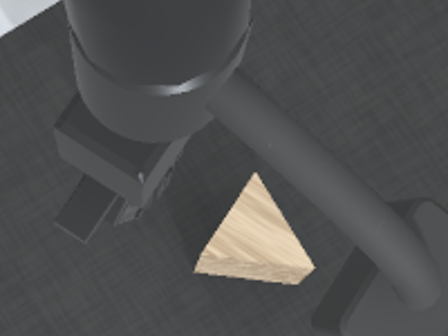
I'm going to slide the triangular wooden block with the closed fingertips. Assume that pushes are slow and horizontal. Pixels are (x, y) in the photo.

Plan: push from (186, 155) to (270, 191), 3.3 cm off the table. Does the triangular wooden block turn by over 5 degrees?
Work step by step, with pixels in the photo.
In the photo, it goes mostly right.
The center of mass is at (250, 241). Projected to the push's height, it's at (253, 236).
The push's line passes above the center of mass.
Pushing right, above the center of mass, turns it clockwise.
Answer: Yes.
